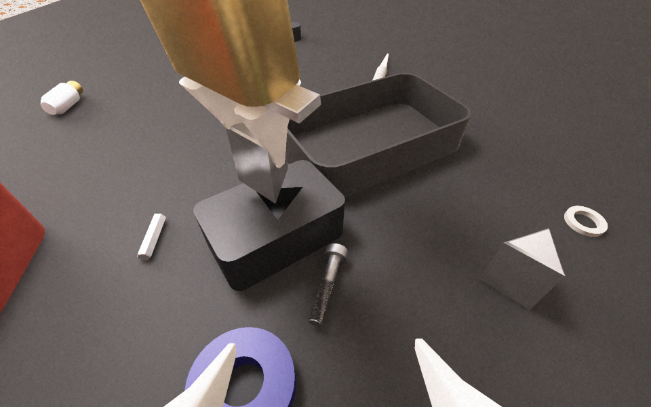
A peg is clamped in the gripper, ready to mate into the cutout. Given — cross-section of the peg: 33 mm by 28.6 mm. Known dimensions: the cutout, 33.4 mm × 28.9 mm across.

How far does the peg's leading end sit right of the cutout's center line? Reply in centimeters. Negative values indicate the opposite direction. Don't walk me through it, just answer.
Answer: -0.55

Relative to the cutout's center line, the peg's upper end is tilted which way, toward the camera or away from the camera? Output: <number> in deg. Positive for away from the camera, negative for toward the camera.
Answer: 0

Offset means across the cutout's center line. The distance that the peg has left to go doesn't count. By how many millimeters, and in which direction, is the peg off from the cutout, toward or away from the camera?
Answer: 1.7 mm away from the camera

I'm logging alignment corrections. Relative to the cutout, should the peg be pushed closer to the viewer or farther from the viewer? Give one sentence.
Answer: It should be pushed closer to the viewer.

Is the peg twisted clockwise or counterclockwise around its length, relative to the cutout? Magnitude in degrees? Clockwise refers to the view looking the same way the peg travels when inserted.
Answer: Counterclockwise, 17 degrees

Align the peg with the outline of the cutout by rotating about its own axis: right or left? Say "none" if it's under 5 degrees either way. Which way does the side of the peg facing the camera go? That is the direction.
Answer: Left
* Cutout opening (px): [278, 198]
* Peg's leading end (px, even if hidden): [267, 184]
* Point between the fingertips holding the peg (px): [263, 155]
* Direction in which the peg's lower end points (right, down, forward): [-0.01, 0.68, 0.74]
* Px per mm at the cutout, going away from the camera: 1.1
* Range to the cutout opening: 22.2 cm
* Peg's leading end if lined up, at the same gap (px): [276, 185]
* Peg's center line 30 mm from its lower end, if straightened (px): [261, 147]
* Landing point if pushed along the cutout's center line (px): [269, 197]
